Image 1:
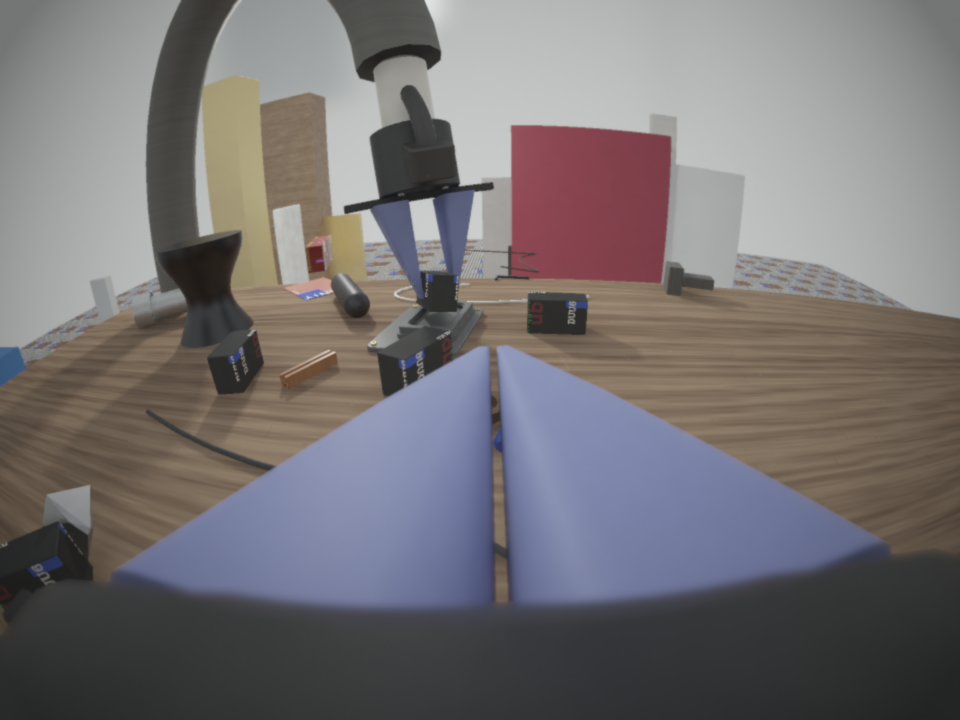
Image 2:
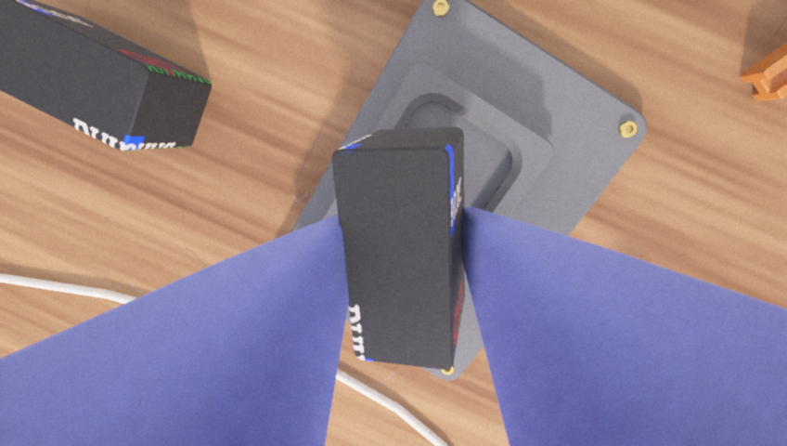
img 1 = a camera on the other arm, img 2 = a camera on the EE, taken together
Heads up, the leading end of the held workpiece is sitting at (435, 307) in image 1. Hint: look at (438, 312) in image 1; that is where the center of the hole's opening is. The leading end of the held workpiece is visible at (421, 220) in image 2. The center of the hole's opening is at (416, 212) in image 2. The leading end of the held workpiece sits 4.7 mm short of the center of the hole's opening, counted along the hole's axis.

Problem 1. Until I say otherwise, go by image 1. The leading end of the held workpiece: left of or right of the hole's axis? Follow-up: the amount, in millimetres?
2 mm left
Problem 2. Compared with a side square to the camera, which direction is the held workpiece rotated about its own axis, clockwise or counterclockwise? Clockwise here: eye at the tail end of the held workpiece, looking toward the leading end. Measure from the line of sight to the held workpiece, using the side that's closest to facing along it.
Counterclockwise
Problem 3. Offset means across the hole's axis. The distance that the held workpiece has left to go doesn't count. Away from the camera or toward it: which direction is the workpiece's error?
Away from the camera.
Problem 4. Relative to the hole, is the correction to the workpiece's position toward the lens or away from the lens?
Toward the lens
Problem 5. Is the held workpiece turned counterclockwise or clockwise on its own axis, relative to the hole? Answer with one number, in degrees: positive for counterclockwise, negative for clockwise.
34
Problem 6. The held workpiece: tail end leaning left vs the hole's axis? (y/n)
No
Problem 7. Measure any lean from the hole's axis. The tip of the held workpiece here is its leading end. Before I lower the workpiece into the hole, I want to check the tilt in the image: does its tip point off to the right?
No
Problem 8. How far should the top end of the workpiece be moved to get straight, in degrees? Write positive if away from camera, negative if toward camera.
-10°
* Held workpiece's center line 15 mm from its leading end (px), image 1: (436, 288)
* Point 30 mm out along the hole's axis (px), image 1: (436, 276)
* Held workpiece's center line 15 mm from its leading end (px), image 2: (409, 242)
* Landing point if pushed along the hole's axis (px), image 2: (422, 216)
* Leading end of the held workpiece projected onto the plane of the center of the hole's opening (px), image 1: (435, 312)
